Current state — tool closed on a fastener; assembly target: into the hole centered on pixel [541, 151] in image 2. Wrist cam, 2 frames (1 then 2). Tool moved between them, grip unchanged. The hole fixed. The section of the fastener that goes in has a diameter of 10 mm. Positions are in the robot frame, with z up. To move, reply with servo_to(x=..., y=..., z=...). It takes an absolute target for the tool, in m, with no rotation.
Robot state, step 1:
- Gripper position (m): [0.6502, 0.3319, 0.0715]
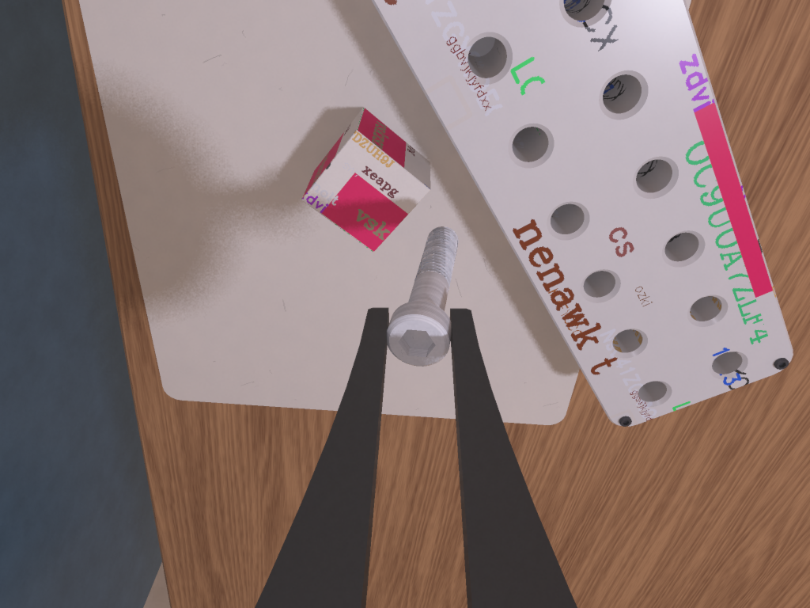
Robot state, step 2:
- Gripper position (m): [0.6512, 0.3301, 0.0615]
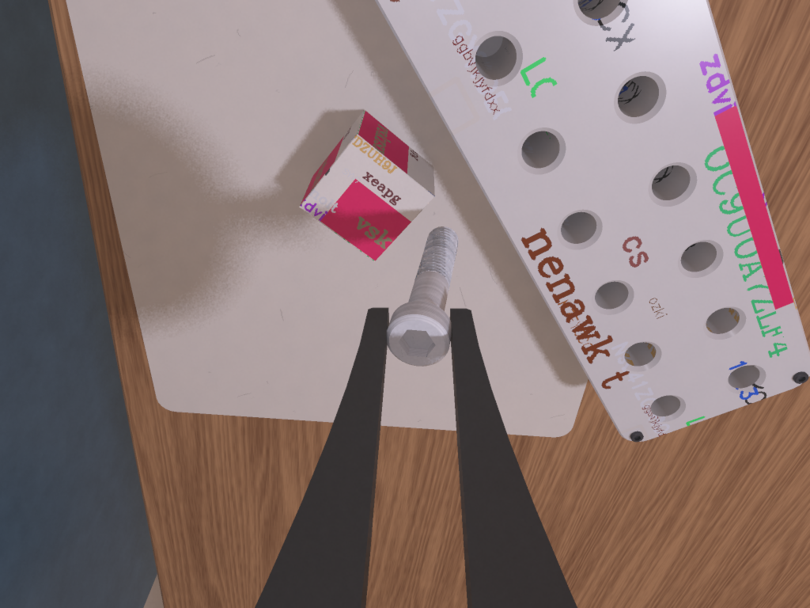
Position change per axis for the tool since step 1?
[0.0010, -0.0018, -0.0100]
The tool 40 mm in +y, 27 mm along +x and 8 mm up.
servo_to(x=0.6782, y=0.3701, z=0.0695)
